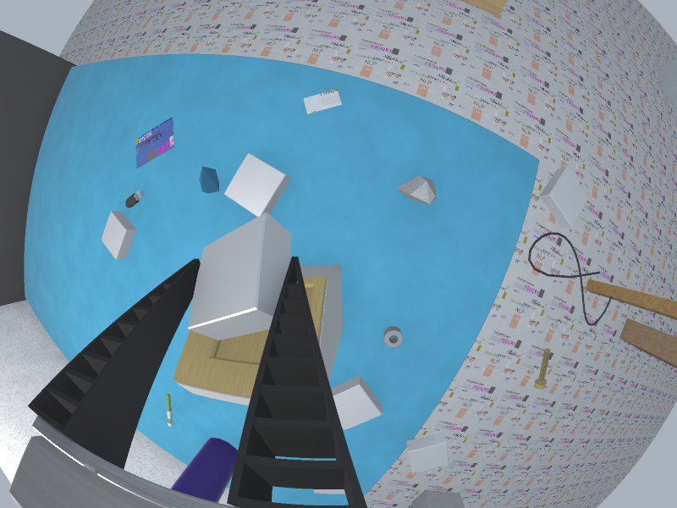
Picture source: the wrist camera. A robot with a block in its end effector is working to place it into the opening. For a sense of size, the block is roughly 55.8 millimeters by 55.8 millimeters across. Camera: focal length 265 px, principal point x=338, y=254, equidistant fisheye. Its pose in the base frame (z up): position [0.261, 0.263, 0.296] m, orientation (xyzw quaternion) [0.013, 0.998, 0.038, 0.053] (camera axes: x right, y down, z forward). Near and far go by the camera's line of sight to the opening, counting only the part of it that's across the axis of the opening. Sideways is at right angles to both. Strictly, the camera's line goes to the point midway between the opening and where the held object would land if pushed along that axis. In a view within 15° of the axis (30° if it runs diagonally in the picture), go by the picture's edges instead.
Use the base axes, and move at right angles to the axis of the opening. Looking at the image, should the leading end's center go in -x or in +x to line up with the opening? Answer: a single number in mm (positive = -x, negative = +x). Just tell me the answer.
-2.6
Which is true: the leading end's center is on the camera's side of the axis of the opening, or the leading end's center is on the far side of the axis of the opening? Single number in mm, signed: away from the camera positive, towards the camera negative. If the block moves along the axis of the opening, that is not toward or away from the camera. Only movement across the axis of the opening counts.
2.0
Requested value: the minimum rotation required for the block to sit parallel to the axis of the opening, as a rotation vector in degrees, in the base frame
[13, -15, -17]
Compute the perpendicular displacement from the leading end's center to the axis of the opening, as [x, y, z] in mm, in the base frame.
[2.6, 2.9, 3.5]
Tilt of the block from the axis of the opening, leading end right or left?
right
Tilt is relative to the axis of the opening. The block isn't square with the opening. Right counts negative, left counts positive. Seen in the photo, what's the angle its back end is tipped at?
26°
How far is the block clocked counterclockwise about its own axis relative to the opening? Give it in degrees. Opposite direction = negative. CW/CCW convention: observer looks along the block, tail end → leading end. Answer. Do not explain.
5
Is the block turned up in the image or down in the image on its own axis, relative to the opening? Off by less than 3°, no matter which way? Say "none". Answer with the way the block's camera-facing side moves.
up
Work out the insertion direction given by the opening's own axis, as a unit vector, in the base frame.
[0.00, 0.76, -0.65]
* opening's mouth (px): x=262, y=320
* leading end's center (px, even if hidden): x=253, y=288
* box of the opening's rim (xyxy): [212, 285, 311, 365]
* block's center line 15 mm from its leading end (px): x=235, y=278
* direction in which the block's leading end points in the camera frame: [0.47, 0.47, 0.75]
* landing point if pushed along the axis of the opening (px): x=267, y=314
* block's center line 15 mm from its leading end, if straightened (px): x=245, y=272
